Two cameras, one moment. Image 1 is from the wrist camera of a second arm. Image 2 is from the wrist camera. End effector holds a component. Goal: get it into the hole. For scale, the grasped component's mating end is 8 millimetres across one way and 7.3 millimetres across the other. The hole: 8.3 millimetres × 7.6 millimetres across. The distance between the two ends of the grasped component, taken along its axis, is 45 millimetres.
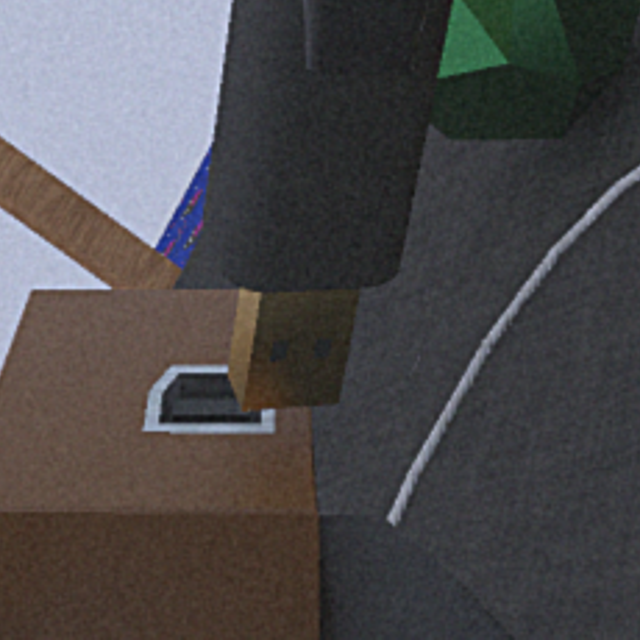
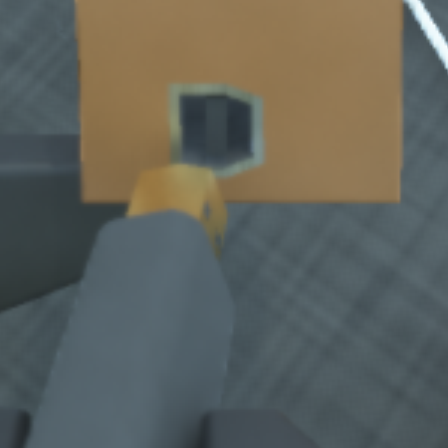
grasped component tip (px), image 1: x=276, y=378
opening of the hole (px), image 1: x=211, y=398
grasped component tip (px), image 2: x=186, y=196
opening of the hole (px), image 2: x=216, y=130
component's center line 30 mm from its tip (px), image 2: x=130, y=419
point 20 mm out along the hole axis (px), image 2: x=215, y=227
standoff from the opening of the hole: 3.7 mm
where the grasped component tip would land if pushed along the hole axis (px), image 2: x=187, y=179
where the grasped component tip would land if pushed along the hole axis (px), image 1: x=277, y=420

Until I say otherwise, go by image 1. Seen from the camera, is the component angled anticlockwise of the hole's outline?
Yes

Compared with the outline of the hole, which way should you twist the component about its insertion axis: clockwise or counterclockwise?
Twist it clockwise.

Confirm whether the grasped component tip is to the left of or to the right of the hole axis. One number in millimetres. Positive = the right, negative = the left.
5.4

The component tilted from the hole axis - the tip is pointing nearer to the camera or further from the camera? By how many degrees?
further, 7.6°

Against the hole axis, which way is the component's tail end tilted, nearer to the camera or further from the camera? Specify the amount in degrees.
nearer, 7.6°

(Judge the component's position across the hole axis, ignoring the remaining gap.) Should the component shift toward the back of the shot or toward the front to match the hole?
Toward the back

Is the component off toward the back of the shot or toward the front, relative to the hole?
Toward the front

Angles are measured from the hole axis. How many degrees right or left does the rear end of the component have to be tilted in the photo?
8.1° left.

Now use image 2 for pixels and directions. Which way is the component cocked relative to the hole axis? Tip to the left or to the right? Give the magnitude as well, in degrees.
right, 7.0°

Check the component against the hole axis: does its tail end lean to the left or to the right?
left

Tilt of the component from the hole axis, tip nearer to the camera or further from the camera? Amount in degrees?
nearer, 8.6°
